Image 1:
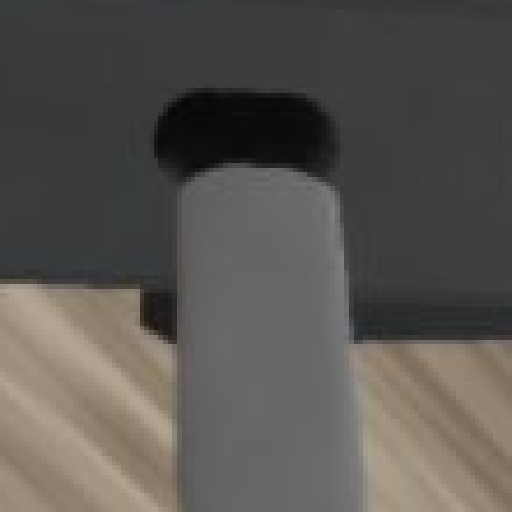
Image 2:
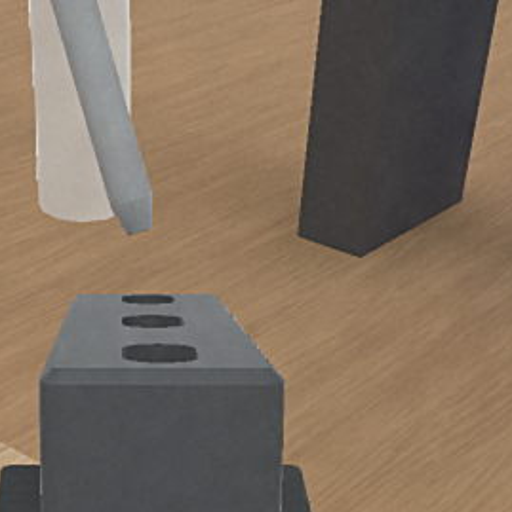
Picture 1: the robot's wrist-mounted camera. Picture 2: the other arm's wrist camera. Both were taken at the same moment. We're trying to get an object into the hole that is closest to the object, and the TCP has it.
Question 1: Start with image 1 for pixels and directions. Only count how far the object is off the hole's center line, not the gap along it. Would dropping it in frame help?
No

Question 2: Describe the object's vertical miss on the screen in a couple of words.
Too far down

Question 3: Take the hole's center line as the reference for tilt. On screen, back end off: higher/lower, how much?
Lower, 16°

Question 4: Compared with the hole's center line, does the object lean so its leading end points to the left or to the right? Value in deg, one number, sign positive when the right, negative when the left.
4

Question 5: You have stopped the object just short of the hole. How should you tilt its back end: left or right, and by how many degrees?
Right, 4°
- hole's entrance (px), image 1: (246, 143)
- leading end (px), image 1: (257, 186)
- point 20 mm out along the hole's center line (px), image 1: (271, 178)
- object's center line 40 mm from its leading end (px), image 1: (268, 436)
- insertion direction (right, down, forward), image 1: [-0.07, -0.28, 0.96]
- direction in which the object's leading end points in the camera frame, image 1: [0.01, -0.54, 0.84]
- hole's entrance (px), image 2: (152, 321)
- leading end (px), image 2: (139, 231)
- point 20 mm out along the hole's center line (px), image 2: (153, 171)
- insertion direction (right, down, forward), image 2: [0.00, 0.97, 0.22]
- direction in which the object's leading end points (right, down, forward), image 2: [0.28, 0.95, 0.16]
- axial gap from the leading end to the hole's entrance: 1.20 cm
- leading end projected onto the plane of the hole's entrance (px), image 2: (139, 321)
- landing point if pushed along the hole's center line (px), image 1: (242, 165)
